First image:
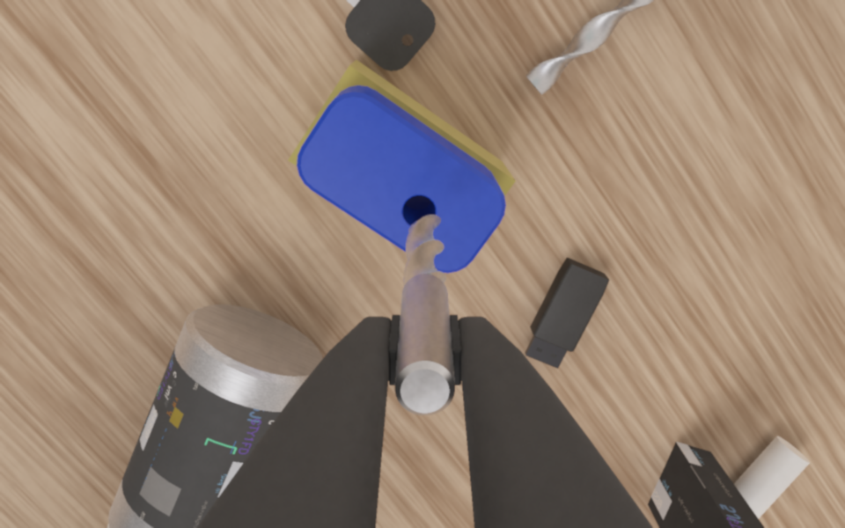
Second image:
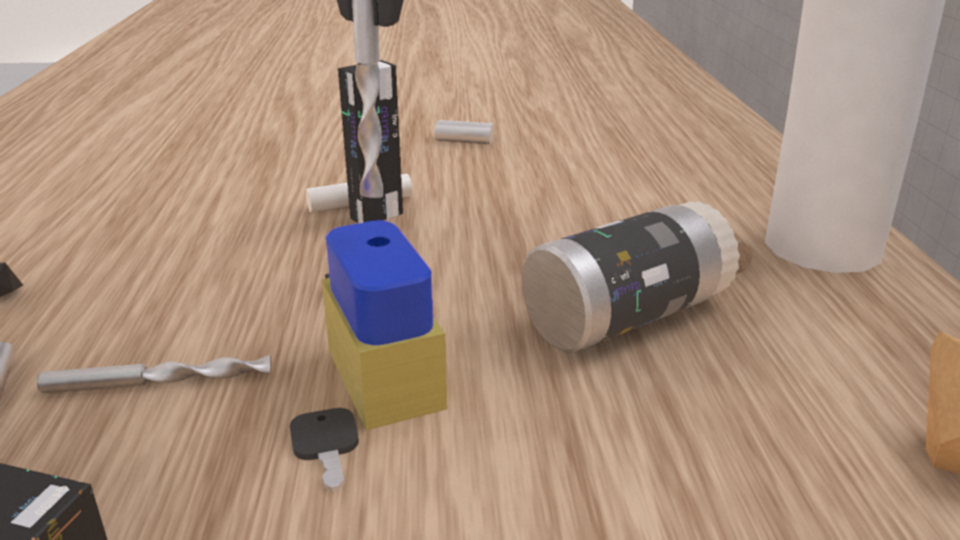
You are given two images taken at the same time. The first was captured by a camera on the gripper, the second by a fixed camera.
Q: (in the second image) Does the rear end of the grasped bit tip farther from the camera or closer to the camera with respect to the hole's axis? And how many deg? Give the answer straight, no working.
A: 0°
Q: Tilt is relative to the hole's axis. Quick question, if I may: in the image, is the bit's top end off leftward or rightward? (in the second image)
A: It is off 2° rightward.
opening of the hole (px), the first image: [419, 211]
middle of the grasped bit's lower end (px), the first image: [424, 225]
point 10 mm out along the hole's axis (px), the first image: [419, 219]
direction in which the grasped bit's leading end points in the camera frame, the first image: [0.00, -0.31, 0.95]
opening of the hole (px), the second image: [378, 241]
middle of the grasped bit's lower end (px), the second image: [371, 195]
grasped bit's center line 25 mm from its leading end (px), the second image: [369, 137]
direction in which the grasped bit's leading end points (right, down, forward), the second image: [-0.03, 0.88, 0.47]
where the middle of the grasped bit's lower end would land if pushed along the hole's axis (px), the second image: [374, 241]
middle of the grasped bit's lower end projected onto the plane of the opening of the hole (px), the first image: [423, 208]
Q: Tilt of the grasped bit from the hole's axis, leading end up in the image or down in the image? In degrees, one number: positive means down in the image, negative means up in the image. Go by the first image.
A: -1
